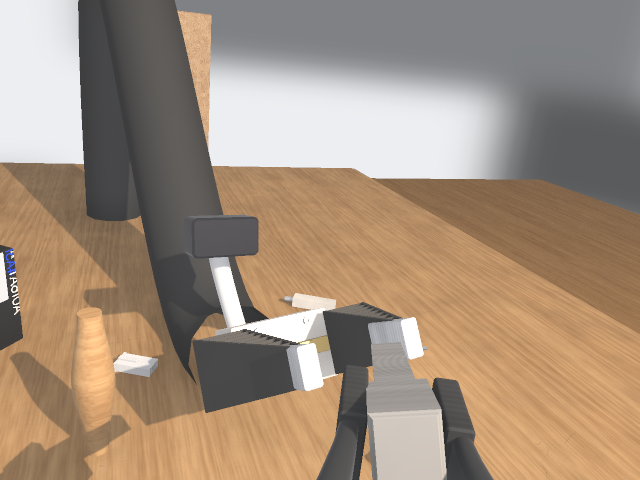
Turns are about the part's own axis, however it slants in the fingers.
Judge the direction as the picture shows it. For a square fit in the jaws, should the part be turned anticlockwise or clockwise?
clockwise
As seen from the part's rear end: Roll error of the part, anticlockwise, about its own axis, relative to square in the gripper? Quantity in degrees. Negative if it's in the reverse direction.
+12
